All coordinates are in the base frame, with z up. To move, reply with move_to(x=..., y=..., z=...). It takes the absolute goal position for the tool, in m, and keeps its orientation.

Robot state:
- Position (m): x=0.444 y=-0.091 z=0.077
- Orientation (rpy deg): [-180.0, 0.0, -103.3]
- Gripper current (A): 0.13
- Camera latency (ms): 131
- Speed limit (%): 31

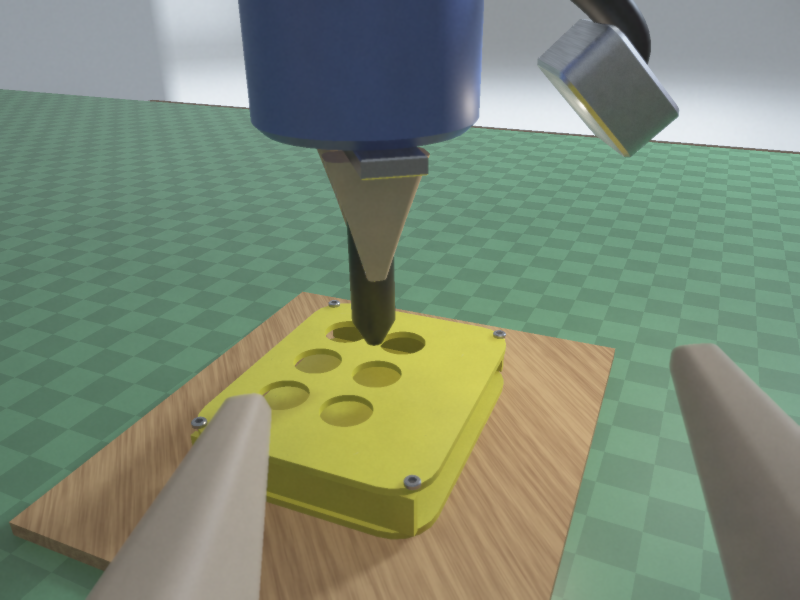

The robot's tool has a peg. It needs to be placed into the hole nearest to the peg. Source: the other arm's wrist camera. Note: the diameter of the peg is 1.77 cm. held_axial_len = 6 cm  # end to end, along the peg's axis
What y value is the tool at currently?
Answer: -0.091
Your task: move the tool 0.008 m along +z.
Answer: move_to(x=0.444, y=-0.091, z=0.085)
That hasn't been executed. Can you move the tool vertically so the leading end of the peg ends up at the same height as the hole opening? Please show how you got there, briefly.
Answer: Now at x=0.444 y=-0.091 z=0.077
Move by x=0.000 y=0.000 z=-0.015
x: 0.444 + 0.000 = 0.444
y: -0.091 + 0.000 = -0.091
z: 0.077 - 0.015 = 0.062
=> move_to(x=0.444, y=-0.091, z=0.062)
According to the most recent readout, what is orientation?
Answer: [-180.0, 0.0, -103.3]
